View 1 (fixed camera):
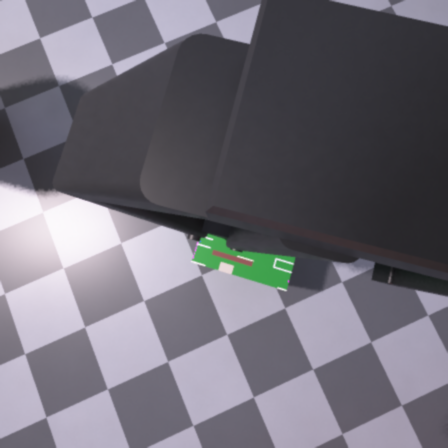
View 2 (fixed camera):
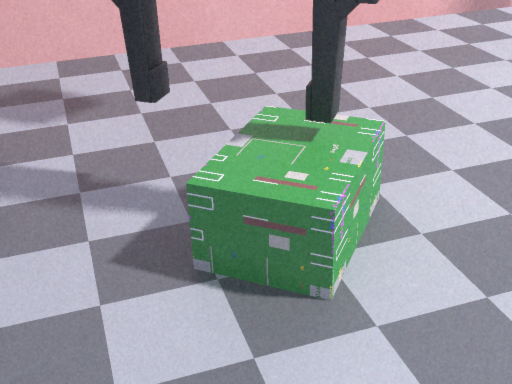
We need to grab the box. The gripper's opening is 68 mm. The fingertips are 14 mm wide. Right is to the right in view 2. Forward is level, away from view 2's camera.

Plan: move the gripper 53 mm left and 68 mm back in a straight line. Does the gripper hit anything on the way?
No.
